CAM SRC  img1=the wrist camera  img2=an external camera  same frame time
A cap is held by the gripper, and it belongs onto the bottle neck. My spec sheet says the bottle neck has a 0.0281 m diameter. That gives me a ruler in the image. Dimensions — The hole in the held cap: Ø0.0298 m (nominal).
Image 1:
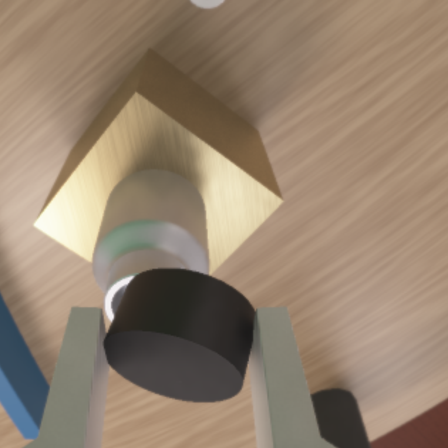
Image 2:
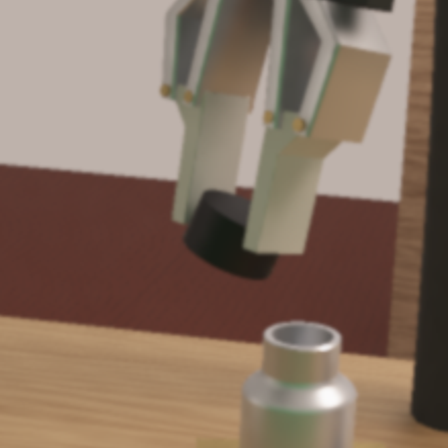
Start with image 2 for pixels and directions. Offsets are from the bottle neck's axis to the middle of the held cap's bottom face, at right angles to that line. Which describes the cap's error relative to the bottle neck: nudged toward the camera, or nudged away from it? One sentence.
It's nudged toward the camera.
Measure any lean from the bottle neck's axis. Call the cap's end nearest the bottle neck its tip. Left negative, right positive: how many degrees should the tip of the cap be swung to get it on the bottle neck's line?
21.8°
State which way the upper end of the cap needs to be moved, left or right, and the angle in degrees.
Left, 21.8 degrees
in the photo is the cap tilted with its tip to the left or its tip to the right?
left
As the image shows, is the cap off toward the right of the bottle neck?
No
